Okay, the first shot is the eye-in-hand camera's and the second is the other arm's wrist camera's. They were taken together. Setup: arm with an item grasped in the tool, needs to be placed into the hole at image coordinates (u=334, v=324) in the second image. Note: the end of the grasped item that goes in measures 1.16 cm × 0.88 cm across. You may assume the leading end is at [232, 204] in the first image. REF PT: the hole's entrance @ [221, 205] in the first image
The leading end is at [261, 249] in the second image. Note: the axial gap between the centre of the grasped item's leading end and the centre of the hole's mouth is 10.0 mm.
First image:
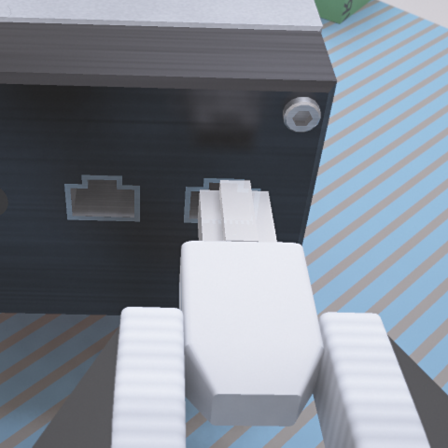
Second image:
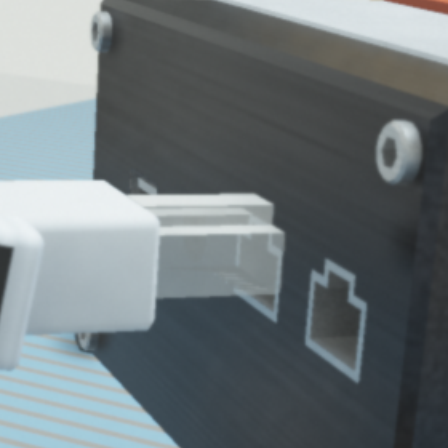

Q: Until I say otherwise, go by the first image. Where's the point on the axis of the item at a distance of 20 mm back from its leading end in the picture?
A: [241, 291]
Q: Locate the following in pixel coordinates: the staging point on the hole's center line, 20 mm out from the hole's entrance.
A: [227, 283]
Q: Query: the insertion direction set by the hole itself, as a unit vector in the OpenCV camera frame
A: [0.00, -0.65, 0.76]
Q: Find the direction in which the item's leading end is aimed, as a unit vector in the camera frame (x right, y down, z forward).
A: [0.00, -0.64, 0.77]
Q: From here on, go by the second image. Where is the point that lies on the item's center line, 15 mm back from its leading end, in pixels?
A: [129, 252]
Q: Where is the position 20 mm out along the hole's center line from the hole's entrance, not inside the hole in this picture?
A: [167, 333]
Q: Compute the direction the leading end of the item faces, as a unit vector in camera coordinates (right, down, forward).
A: [0.93, -0.05, 0.37]
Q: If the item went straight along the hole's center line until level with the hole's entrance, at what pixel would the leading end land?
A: [345, 247]
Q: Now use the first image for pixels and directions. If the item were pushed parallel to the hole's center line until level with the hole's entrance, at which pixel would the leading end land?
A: [228, 168]
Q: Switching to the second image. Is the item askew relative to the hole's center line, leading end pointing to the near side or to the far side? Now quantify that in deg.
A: far side, 1°
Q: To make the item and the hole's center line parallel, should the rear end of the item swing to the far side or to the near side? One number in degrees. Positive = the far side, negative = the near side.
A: 1
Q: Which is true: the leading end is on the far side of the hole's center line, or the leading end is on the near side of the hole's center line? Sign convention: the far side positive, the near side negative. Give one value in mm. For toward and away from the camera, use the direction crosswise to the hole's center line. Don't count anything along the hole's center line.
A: -3.2
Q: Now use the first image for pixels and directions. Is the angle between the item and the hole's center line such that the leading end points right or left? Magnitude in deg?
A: 0°
